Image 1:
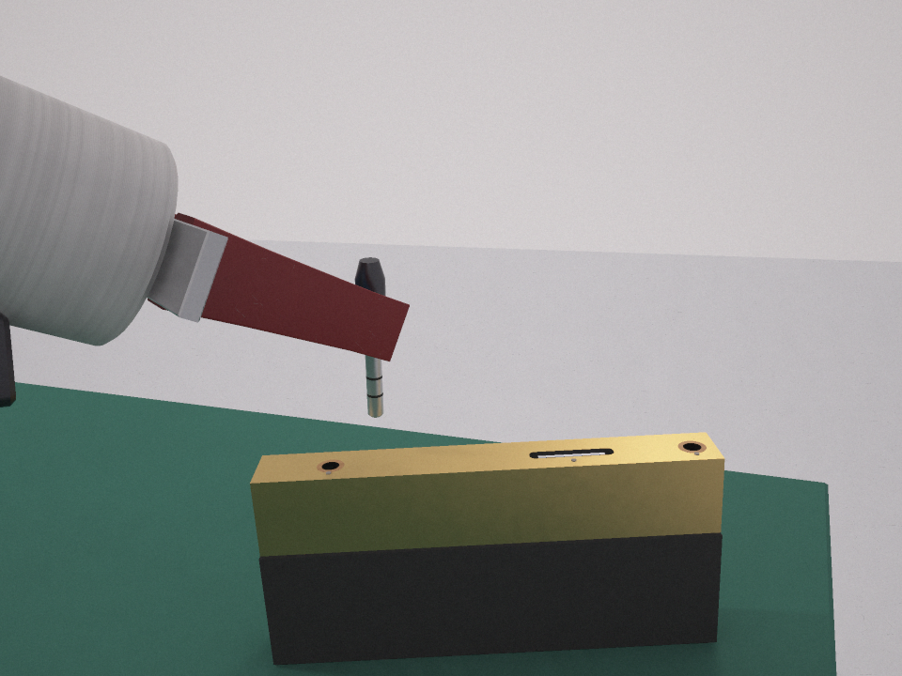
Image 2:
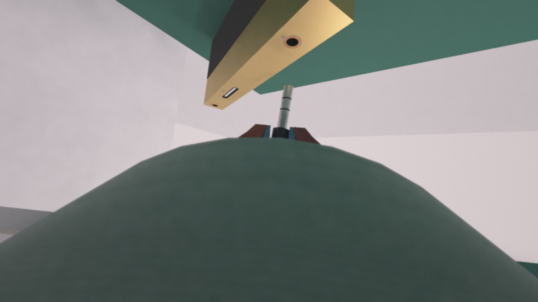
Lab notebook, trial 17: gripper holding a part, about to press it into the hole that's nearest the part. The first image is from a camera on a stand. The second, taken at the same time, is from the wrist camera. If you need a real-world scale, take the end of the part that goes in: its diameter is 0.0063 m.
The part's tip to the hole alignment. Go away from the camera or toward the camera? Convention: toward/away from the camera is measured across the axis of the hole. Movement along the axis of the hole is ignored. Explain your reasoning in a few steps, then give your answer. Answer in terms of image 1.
Image 1: tip at (375, 415), hole at (330, 465)
Image 2: tip at (288, 85), hole at (292, 42)
Let g be the gap along the axis, d the offset away from image 1's camera, and s the offset to the right in image 1
s ≈ 19.4 mm
In image 1 it looks 17.5 mm out along the axis: 0.9 g + 0.44 d - 0.01 s = 17.5
In image 2 it looks 0.3 mm across the axis (right is positive): 0.88 d - 0.48 s = 0.3
Solving: g = 14.3 mm, d = 10.9 mm
So: toward

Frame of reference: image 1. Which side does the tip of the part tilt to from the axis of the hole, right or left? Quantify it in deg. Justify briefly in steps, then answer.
Tip at (375, 415)
50 mm back along its center line: (370, 295)
If it were straight, that would be at (365, 293)
The difference has a component of 4.8 px right
At about 2.67 px/mm, that's 4.8 / 2.67 = 1.8 mm
Its back end leans asin(1.8 / 50) = 2° that way, so its tip points left
So: left, 2 degrees

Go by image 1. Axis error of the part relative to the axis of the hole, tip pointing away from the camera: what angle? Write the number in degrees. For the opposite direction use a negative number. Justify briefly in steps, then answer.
If it were straight, the part would be seen about 67° from end-on
It's seen about 63° from end-on
Its back end leans 67 - 63 = 4° toward the camera, so its tip points away from the camera
So: 4

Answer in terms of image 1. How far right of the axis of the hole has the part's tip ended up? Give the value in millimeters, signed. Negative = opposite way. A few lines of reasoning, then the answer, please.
Tip at (375, 415), hole at (330, 465)
Gap along the axis ≈ 14.5 mm
Pushed straight in, it lands at (378, 448)
Its miss has a component of 49.7 px right
Scale that way ≈ 2.56 px/mm
Offset = 49.7 / 2.56 = 19.4 mm
So: 19.4
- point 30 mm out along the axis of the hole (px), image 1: (322, 394)
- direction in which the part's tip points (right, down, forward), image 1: [0.01, 0.93, 0.37]
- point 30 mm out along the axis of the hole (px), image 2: (287, 93)
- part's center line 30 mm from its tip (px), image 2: (281, 129)
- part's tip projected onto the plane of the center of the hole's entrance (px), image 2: (290, 65)
